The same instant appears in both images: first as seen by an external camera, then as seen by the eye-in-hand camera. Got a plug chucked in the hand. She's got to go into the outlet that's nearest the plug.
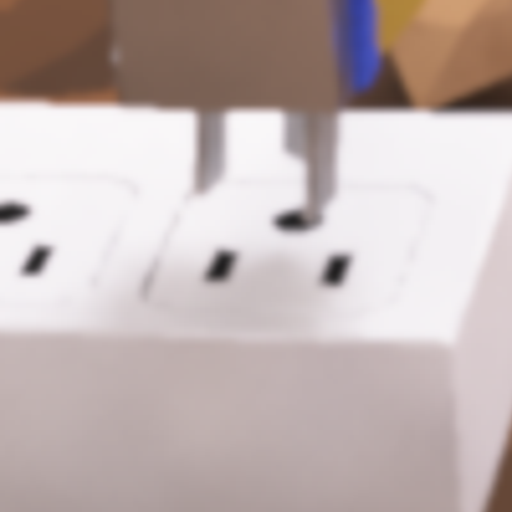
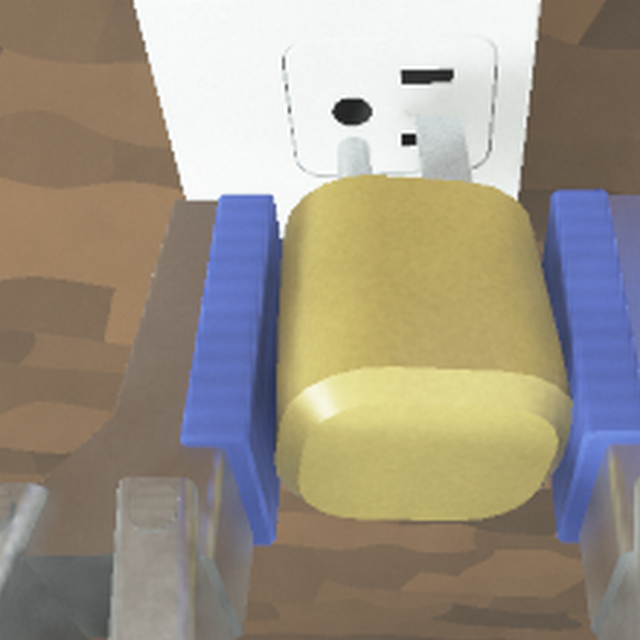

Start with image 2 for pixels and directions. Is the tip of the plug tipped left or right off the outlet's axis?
Left
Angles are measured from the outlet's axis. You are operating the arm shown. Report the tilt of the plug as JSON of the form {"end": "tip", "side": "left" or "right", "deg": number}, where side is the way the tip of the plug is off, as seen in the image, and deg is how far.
{"end": "tip", "side": "left", "deg": 1.7}
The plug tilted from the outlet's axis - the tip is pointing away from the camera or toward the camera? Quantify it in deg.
Away, 5.9 degrees
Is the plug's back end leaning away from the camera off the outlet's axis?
No
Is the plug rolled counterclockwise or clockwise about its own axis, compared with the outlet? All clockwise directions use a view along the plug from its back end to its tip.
Clockwise
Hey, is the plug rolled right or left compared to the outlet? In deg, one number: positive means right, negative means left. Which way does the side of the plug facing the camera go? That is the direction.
10.4
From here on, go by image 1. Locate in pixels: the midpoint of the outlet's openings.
[288, 245]
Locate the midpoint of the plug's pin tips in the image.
[282, 176]
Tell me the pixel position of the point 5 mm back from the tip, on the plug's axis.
[283, 136]
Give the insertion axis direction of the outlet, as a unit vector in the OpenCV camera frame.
[0.09, 0.88, 0.46]
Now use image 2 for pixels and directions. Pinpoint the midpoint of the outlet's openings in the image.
[392, 110]
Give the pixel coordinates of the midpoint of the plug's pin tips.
[394, 150]
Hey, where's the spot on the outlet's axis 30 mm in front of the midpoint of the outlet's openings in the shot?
[401, 272]
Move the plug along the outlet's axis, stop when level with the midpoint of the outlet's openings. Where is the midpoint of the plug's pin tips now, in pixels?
[392, 110]
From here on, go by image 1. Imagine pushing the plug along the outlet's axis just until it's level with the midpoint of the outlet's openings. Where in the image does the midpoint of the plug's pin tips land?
[288, 245]
